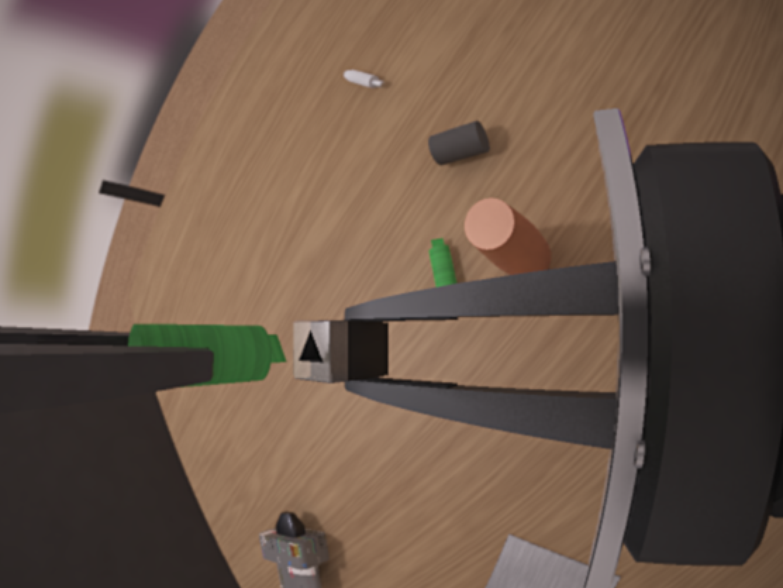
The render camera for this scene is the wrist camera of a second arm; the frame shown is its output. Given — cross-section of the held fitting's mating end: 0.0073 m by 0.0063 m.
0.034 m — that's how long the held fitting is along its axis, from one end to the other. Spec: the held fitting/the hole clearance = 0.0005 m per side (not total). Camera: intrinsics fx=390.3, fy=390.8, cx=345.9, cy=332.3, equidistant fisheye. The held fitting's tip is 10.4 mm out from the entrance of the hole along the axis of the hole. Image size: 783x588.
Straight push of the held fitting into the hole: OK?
Yes. It's lined up and straight, so slide it straight in.
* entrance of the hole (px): x=310, y=351
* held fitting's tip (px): x=277, y=352
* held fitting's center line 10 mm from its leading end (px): x=241, y=353
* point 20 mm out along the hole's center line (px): x=243, y=353
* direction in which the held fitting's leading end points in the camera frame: [0.67, 0.00, 0.74]
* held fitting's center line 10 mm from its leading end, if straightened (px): x=241, y=353
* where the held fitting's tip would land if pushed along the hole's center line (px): x=310, y=350
